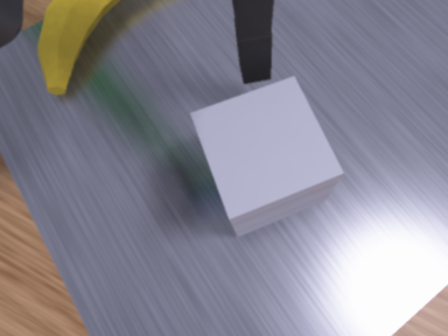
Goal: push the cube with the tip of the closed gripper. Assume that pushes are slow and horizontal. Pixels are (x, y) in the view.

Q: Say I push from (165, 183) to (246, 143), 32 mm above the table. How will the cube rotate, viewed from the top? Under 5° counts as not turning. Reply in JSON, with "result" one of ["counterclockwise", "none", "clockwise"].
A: {"result": "clockwise"}
